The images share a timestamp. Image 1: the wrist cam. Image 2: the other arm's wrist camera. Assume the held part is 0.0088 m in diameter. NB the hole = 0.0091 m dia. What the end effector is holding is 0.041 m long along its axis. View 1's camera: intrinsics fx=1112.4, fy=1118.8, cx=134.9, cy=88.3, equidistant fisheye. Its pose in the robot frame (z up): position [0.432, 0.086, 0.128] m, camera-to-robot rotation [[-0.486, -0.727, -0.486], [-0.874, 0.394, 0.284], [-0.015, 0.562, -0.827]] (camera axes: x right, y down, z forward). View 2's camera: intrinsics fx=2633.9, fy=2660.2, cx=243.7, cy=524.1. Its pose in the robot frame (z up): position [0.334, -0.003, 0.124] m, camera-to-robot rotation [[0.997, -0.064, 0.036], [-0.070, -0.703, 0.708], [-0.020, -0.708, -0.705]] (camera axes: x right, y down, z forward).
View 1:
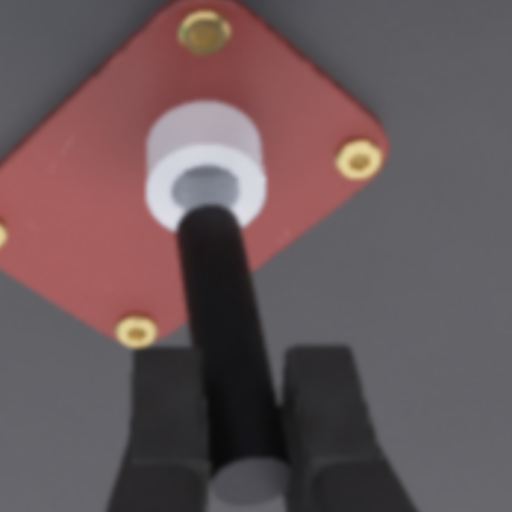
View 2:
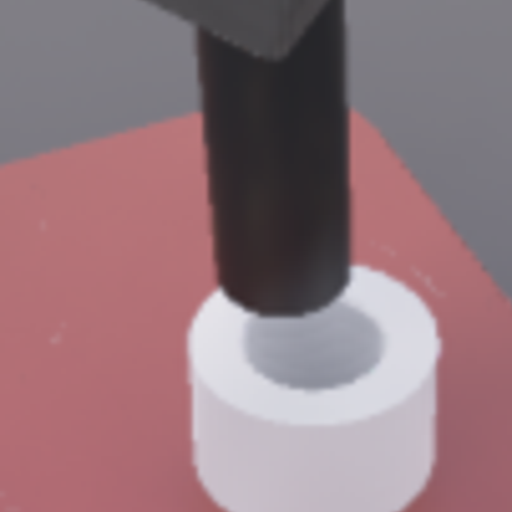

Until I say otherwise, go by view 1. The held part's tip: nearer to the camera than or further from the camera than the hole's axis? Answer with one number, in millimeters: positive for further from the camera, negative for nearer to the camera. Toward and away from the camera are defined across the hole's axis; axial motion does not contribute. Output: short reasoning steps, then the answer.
View 1: tip at [208, 229], hole at [205, 192]
View 2: tip at [284, 269], hole at [313, 340]
Let g be the gap along the axis, d the offset away from view 1's camera, and s the offset to the right in view 1
s ≈ 0.0 mm
In view 1 it looks 4.9 mm out along the axis: 0.64 g + 0.77 d = 4.9
In view 2 it looks -1.9 mm across the axis (right is positive): -0.94 d - 0.33 s = -1.9
Solving: g = 5.2 mm, d = 2.0 mm
=> +2.0
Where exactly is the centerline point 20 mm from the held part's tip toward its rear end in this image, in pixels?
[227, 340]
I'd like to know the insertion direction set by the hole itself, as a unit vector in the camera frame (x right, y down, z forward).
[0.01, -0.56, 0.83]
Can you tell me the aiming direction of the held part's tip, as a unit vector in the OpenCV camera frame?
[-0.07, -0.56, 0.83]
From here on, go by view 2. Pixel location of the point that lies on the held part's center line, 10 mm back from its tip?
[277, 148]
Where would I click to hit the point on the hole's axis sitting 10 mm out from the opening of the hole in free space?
[313, 217]
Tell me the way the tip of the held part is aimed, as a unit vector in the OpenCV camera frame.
[0.05, 0.65, 0.76]
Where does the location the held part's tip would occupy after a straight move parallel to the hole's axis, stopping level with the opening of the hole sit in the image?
[284, 333]
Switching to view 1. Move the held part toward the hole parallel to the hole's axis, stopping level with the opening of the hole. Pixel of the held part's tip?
[206, 203]
